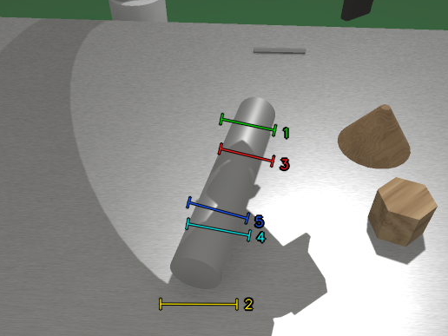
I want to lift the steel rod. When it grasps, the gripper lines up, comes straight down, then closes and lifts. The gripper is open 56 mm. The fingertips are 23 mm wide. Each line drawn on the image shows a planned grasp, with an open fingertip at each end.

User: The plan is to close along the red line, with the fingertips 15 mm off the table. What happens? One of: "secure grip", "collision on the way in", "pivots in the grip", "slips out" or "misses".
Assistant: pivots in the grip
